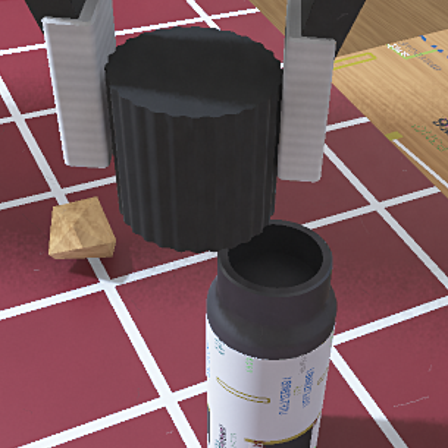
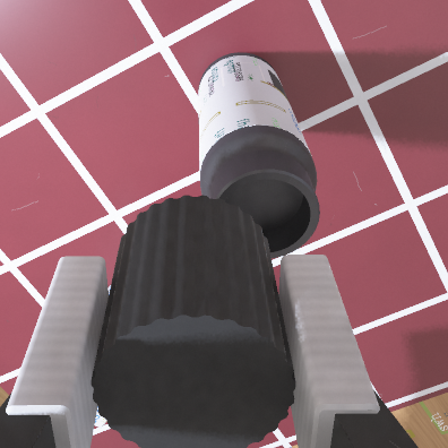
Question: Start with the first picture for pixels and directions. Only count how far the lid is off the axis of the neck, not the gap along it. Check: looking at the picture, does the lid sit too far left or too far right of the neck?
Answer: Too far left

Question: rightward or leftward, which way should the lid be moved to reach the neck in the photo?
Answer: rightward
